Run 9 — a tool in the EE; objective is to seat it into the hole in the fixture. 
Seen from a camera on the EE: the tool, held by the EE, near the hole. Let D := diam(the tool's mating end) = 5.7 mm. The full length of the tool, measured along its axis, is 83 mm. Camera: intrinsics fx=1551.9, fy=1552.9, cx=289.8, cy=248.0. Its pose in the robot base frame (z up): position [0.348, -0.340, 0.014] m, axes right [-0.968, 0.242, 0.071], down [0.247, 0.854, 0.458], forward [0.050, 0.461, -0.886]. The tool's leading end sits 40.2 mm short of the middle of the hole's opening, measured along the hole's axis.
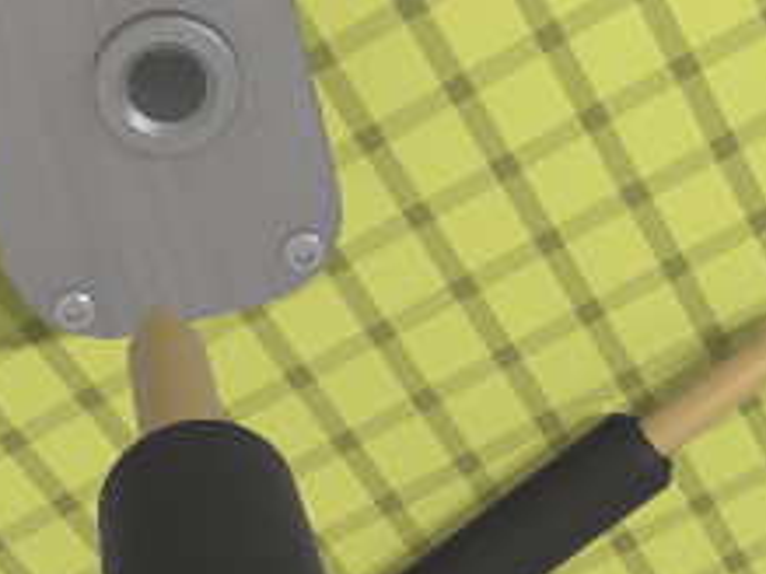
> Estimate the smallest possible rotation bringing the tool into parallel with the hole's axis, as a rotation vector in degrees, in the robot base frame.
[-5, 6, 0]
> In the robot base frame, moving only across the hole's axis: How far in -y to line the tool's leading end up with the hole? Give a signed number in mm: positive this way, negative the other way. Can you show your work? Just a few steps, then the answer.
Move right ≈ 0.8 mm, along [-0.96, 0.28, 0.00]
Move away from the camera ≈ -2.3 mm, along [0.28, 0.96, 0.00]
y: 0.8 × 0.28 + -2.3 × 0.96 = -2.0 mm
Final answer: +2.0
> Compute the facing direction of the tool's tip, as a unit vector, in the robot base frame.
[0.11, 0.09, -0.99]
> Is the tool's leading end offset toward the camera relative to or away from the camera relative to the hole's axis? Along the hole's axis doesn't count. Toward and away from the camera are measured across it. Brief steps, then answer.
Tip at (157, 308), hole at (167, 90)
Gap along the axis ≈ 40.2 mm
Pushed straight in, it lands at (159, 111)
Its miss has a component of 21.1 px away from the camera
Scale that way ≈ 9.31 px/mm
Offset = 21.1 / 9.31 = 2.3 mm
Final answer: Away
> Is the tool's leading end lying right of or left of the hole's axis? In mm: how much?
0.8 mm left
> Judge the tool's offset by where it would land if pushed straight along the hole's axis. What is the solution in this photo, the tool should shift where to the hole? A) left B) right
B
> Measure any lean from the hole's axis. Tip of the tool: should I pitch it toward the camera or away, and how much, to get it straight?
Toward, 7°
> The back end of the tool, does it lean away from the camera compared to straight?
No
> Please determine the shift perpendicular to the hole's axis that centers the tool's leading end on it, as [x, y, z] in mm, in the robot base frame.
[-1.4, -2.0, 0.0]
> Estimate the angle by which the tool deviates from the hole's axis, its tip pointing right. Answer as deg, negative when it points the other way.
-5
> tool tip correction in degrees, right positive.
5
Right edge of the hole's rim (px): (207, 90)
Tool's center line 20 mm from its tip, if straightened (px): (156, 457)
